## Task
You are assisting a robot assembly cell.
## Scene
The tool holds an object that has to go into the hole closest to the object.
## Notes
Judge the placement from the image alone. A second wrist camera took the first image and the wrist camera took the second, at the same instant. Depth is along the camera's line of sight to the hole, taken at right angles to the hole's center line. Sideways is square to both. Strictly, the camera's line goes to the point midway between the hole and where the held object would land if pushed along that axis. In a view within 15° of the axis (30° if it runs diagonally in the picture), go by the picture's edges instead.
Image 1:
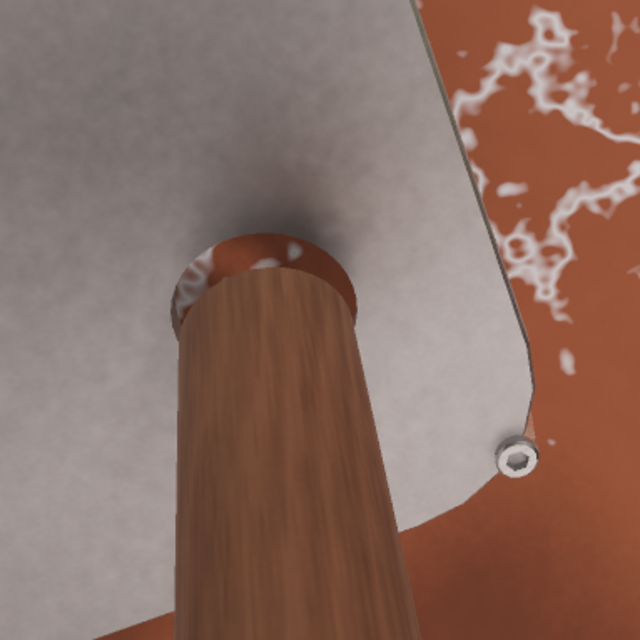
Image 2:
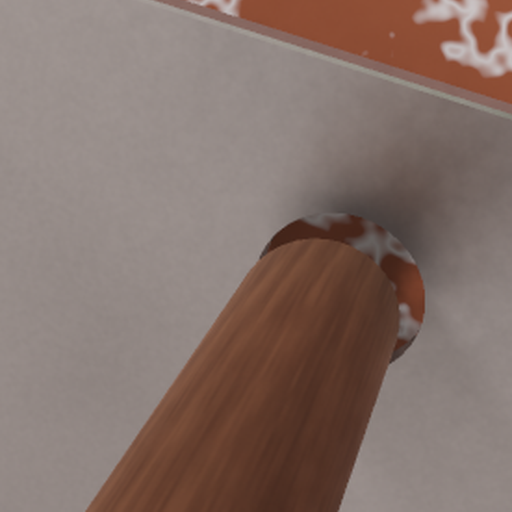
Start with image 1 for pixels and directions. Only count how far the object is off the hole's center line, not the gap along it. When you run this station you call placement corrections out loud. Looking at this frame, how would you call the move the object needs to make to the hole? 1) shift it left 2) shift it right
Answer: 1
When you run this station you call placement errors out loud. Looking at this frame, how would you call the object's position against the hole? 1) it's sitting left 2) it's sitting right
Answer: 2
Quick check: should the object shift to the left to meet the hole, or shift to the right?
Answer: It should shift to the left.
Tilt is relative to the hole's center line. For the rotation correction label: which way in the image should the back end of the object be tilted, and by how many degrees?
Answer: Left, 8°
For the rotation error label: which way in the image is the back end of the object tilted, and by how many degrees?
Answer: Right, 8°
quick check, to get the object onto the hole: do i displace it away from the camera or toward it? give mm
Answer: away from the camera, 0.8 mm
